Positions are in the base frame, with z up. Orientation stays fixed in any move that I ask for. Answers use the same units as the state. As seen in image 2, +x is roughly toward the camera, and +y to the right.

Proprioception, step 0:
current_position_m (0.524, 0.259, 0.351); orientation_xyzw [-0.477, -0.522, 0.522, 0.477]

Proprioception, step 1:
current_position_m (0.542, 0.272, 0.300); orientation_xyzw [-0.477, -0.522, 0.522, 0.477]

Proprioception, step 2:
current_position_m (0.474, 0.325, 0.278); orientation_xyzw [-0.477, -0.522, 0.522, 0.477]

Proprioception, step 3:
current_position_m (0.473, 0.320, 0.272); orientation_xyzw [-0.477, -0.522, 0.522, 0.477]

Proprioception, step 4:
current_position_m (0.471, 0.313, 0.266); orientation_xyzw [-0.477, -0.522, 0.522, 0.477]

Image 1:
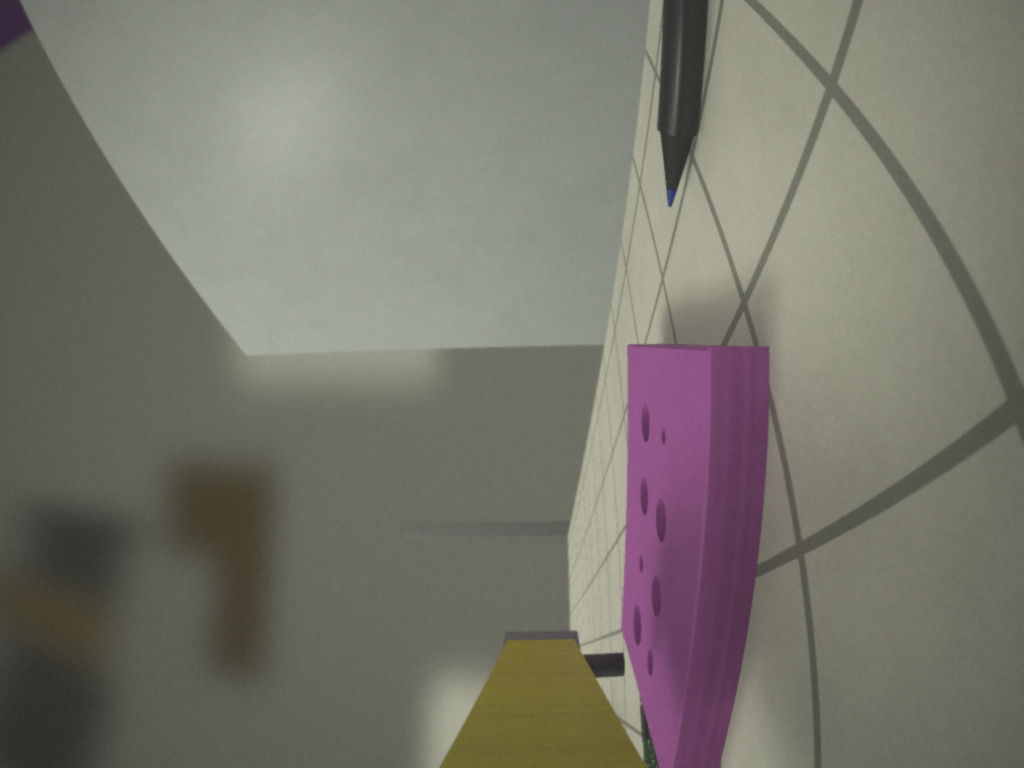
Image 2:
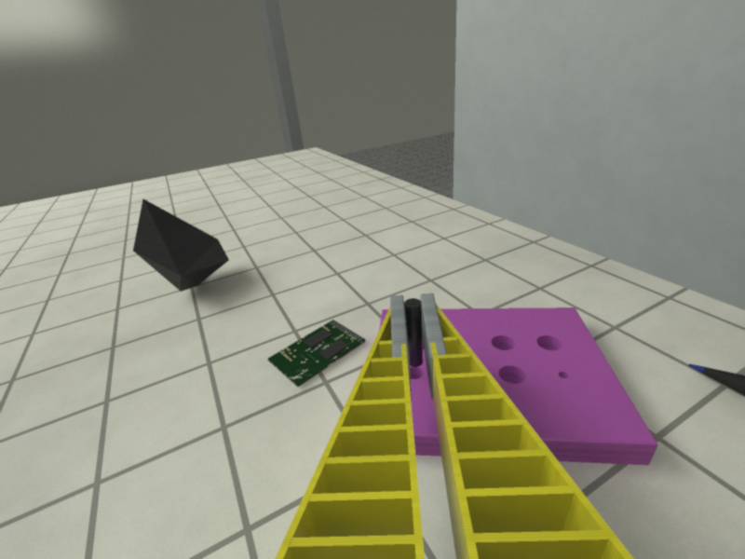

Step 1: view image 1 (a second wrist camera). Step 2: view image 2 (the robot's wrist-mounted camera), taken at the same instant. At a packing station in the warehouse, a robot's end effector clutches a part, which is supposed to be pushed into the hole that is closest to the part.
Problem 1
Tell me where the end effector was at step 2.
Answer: (0.474, 0.325, 0.278)
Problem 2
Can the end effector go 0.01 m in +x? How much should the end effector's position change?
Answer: (0.010, 0.000, 0.000)
